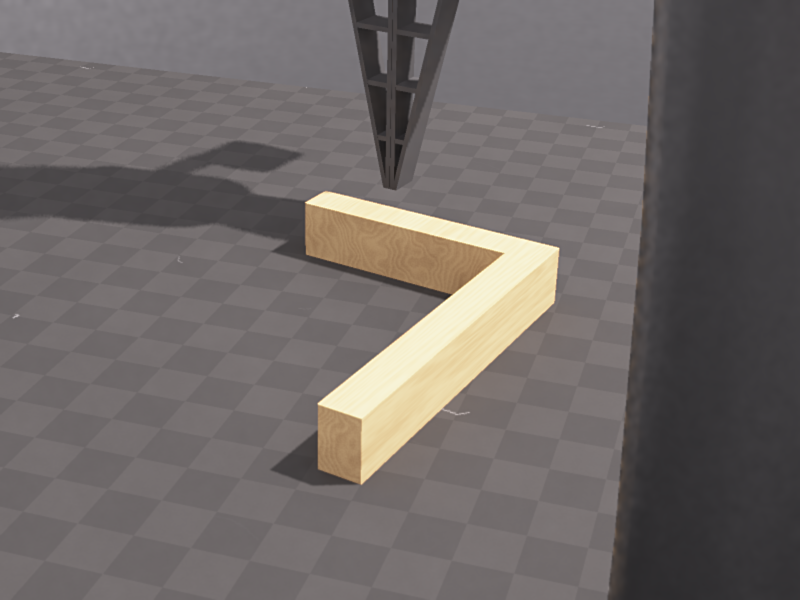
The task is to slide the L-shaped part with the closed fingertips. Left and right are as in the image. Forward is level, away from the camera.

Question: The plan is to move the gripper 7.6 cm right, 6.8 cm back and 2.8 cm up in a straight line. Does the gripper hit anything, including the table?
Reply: No.
